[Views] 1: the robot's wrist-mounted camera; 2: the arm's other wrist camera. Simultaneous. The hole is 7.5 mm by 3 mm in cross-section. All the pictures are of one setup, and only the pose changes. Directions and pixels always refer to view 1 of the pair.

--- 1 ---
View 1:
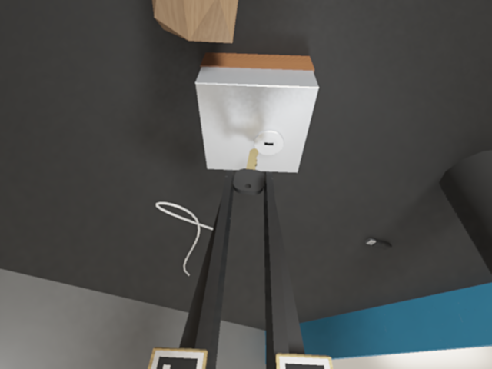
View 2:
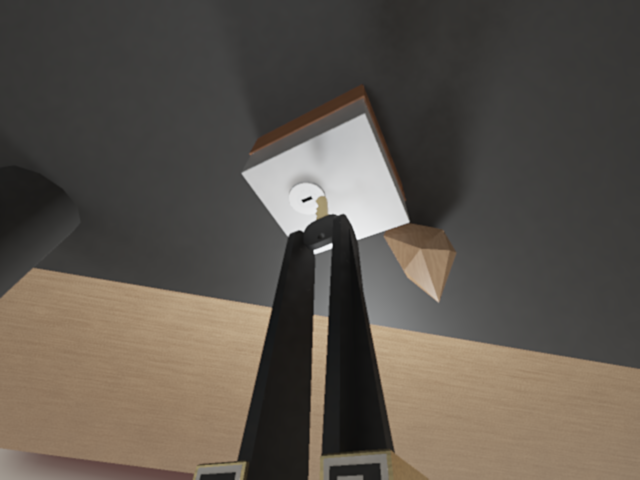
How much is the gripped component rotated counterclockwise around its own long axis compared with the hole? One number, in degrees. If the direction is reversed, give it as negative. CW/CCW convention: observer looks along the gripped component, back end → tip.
0

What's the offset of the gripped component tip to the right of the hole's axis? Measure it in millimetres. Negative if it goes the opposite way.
-11

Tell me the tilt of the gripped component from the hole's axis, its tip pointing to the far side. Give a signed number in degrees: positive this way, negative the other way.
1

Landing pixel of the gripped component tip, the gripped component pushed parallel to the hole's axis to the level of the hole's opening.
(254, 144)

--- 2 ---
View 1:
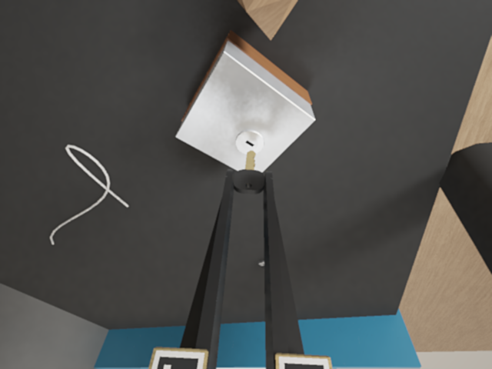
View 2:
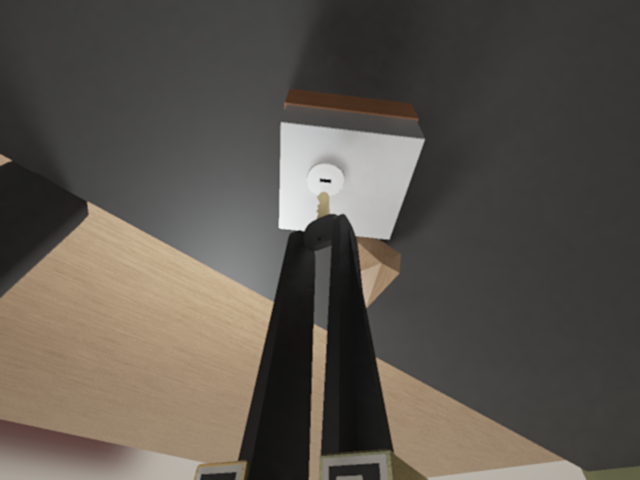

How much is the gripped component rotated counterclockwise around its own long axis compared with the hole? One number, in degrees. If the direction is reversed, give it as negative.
33

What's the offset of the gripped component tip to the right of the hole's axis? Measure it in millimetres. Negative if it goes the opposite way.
2

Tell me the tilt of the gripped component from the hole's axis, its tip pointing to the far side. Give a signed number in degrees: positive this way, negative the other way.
1

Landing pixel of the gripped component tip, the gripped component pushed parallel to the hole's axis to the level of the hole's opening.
(252, 143)

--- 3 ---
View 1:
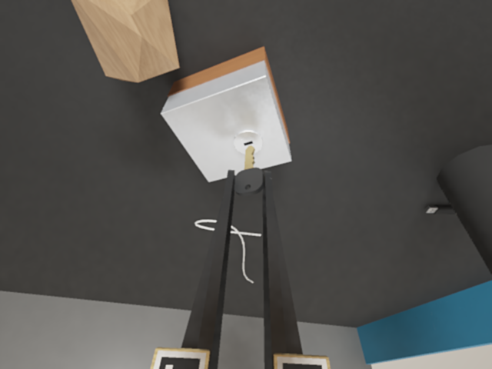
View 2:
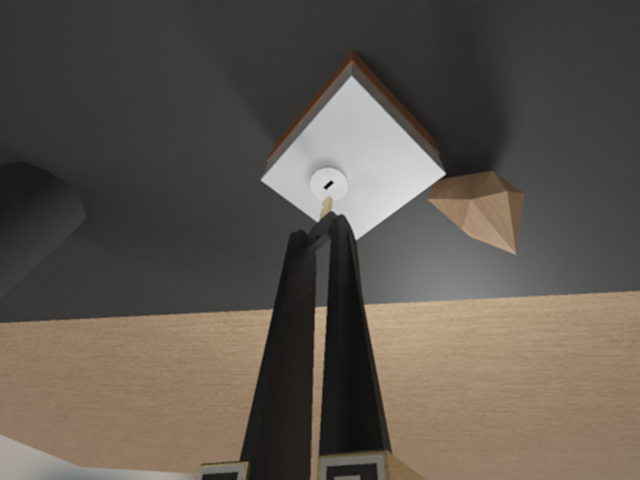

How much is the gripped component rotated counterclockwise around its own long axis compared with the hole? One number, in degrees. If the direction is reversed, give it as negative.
0

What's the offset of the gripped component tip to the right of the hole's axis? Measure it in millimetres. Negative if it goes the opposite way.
2

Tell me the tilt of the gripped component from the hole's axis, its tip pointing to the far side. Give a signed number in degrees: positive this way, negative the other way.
-5

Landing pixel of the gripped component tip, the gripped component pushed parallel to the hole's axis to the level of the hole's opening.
(250, 139)

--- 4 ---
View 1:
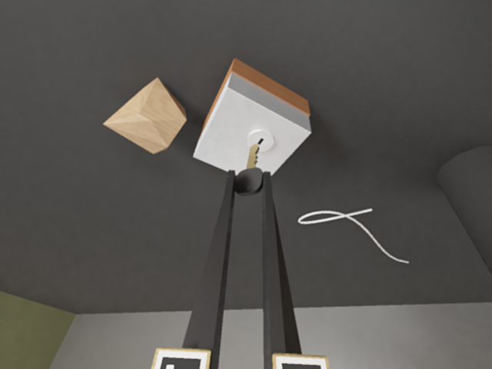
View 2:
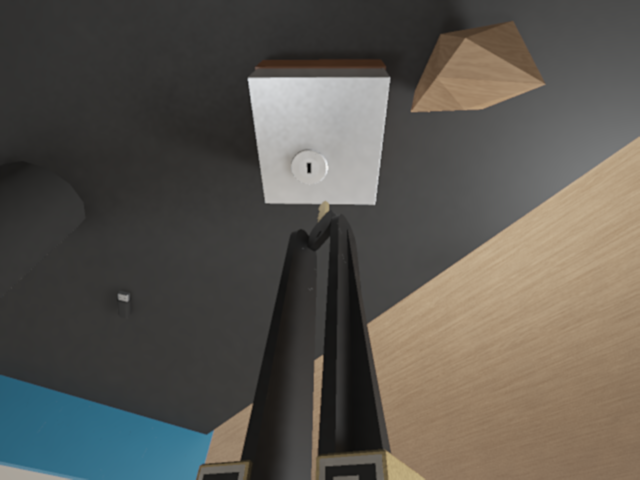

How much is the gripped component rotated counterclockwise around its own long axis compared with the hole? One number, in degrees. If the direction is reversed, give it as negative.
-37

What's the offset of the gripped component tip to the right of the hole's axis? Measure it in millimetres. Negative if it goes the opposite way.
-4

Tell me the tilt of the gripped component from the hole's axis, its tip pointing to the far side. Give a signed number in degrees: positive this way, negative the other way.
-8

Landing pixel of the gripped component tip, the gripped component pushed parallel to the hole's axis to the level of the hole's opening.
(257, 126)

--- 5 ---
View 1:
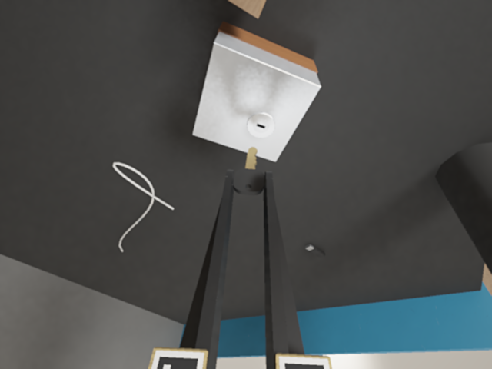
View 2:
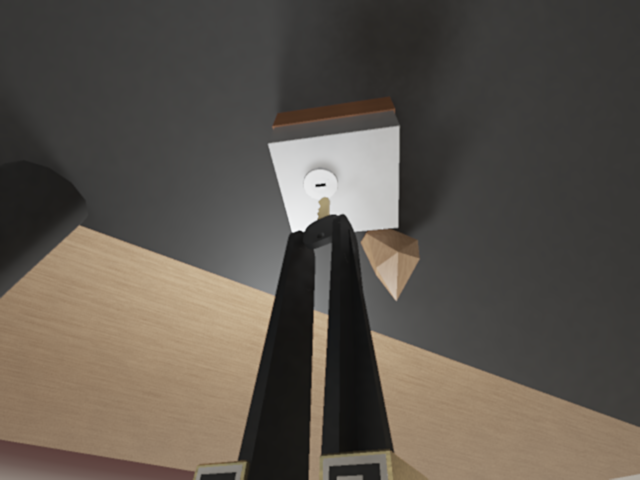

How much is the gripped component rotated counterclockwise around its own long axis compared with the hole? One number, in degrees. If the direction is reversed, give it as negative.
19

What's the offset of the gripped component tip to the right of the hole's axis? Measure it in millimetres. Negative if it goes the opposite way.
-5

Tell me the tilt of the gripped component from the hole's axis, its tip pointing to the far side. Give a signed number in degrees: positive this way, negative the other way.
-4

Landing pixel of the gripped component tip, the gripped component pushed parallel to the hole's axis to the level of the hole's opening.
(254, 129)

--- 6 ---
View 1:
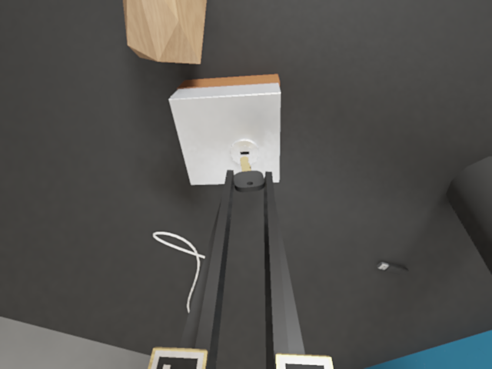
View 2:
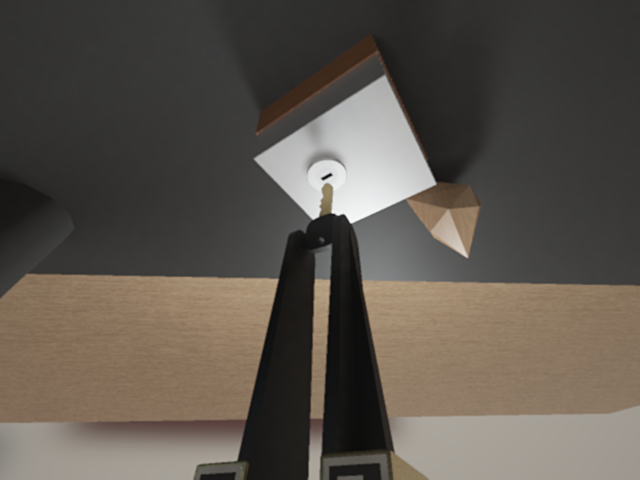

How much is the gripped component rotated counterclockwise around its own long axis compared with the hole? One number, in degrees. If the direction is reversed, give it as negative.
0

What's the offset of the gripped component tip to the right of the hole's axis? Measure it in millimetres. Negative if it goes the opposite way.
0

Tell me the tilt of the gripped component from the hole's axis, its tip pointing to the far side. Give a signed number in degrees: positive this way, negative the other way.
4

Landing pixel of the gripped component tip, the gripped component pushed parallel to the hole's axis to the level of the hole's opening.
(244, 153)
